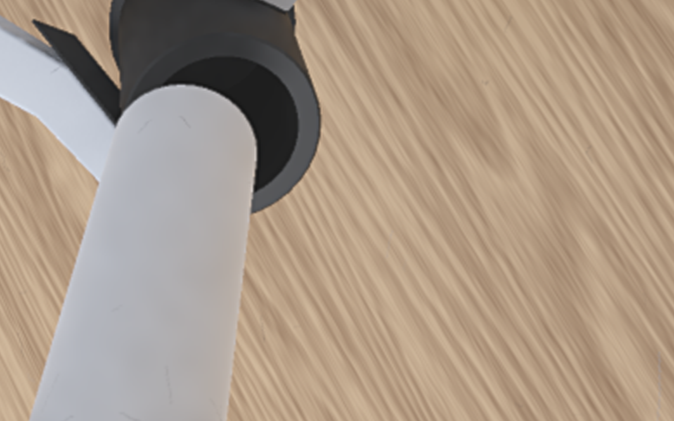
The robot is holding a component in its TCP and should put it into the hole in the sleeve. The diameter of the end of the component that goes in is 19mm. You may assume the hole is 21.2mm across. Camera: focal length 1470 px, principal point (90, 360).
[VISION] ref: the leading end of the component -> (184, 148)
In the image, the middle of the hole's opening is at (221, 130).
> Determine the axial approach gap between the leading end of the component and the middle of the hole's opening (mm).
10 mm
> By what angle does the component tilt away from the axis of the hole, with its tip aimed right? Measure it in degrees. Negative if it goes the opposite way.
9
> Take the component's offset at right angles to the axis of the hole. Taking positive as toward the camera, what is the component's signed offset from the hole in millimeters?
+2 mm
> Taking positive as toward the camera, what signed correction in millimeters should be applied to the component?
-2 mm
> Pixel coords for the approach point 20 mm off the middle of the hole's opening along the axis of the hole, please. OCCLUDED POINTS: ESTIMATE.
(232, 189)
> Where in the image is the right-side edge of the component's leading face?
(249, 141)
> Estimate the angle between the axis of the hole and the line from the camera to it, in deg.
22°
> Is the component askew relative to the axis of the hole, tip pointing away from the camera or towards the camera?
towards
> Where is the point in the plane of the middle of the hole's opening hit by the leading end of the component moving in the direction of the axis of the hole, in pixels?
(181, 122)
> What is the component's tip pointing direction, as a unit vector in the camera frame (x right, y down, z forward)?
[0.14, -0.57, 0.81]
